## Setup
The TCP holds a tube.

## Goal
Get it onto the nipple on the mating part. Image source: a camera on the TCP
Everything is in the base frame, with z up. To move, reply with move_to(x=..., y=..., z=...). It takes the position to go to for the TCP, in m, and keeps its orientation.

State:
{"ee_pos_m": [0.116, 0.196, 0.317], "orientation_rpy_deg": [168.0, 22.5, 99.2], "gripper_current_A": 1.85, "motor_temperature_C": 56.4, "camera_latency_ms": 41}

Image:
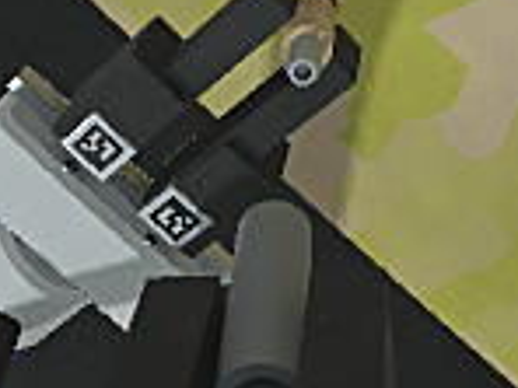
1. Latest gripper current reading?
1.85 A
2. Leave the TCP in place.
move_to(x=0.116, y=0.196, z=0.317)
